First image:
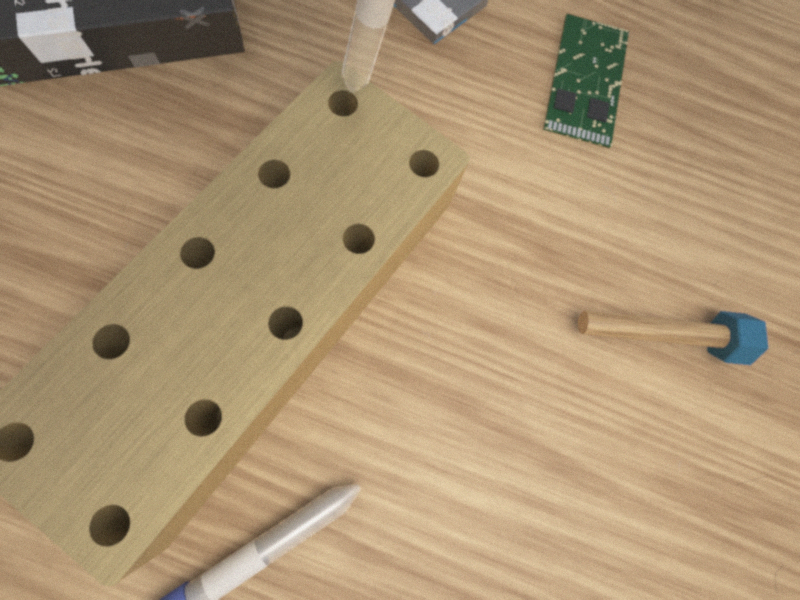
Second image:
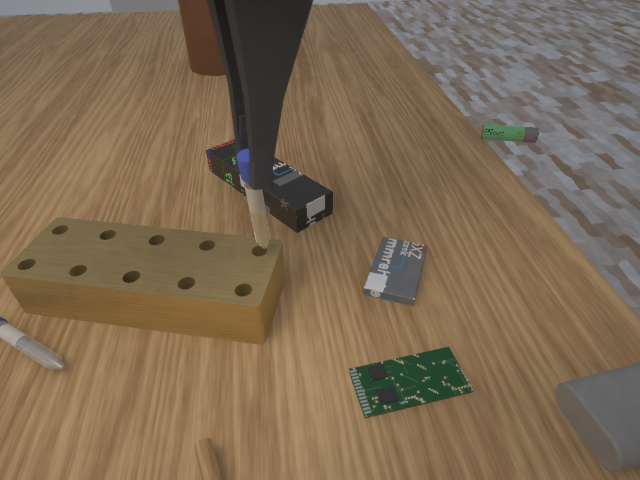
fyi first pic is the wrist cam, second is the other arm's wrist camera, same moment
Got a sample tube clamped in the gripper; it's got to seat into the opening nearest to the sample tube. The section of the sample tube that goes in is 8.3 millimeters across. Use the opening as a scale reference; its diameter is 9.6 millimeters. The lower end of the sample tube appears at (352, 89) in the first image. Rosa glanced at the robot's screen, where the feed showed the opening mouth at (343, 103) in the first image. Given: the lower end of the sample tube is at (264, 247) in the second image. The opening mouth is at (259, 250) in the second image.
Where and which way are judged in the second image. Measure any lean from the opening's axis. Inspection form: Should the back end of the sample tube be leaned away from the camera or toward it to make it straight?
The back end should be leaned 10° away from the camera.

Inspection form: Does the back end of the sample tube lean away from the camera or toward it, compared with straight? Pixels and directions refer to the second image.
The back end leans 10° toward the camera.

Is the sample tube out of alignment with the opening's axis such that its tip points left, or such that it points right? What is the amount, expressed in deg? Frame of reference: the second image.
Right, 3°

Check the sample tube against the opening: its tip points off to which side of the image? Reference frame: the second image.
Right

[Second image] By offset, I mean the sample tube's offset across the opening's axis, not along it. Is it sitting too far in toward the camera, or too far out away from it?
Too far in toward the camera

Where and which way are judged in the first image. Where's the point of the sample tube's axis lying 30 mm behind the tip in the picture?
(369, 23)

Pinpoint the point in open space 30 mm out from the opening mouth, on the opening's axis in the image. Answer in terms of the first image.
(340, 29)

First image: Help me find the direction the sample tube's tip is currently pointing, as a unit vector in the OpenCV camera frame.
[-0.24, 0.14, 0.96]

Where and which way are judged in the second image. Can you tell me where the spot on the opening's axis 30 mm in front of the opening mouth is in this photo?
(254, 209)

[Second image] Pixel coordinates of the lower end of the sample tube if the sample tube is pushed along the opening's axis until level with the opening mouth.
(265, 252)

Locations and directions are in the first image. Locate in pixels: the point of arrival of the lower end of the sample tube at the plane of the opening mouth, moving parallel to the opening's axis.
(352, 96)

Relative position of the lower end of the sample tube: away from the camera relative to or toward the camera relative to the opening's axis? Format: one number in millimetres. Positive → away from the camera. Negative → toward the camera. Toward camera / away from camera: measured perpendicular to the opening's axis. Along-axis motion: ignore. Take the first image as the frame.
2

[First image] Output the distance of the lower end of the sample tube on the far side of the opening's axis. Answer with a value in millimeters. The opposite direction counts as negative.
2

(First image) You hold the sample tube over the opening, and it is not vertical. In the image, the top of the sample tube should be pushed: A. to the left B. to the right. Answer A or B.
A

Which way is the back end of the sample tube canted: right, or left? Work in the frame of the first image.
It's canted right.
